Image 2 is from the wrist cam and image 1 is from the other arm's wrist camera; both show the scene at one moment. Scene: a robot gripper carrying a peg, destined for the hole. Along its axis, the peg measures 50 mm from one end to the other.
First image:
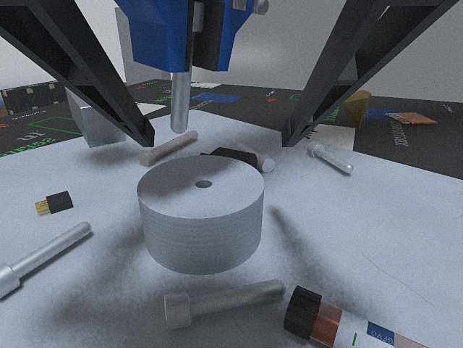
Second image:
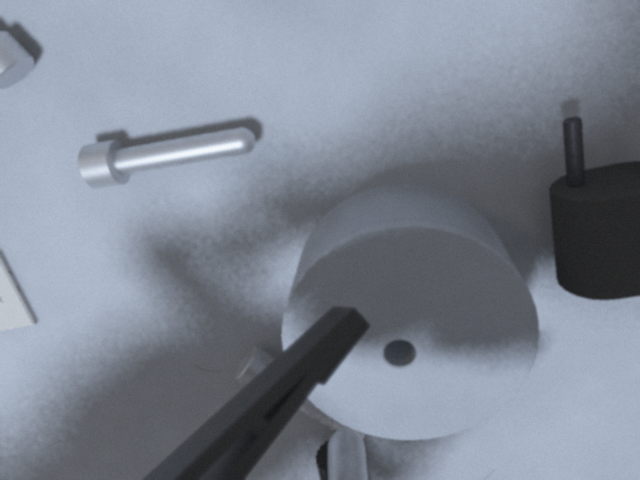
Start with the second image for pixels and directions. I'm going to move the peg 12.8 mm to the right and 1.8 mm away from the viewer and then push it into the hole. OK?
Not yet. Tilt the peg's tail end 5° to the left and 6° toward the viewer, pivoting on its leading end. Then make that move, and guide it straight in.
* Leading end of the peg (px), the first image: (178, 133)
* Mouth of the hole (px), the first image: (203, 183)
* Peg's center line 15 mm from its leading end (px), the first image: (180, 98)
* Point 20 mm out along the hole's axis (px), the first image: (202, 147)
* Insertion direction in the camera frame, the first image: [0.00, 0.89, 0.46]
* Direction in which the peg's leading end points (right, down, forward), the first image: [-0.13, 0.88, 0.45]
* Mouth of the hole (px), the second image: (399, 354)
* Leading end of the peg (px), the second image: (345, 433)
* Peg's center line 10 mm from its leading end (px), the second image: (347, 476)
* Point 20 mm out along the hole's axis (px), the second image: (404, 407)
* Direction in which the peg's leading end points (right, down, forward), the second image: [0.00, -0.49, 0.87]
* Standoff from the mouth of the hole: 30.2 mm
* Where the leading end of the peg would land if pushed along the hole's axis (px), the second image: (350, 348)
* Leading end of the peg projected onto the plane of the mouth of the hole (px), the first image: (183, 192)
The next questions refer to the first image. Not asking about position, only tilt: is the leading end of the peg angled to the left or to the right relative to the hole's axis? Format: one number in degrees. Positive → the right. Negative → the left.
-8
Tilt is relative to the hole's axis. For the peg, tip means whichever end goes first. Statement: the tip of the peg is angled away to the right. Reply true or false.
false
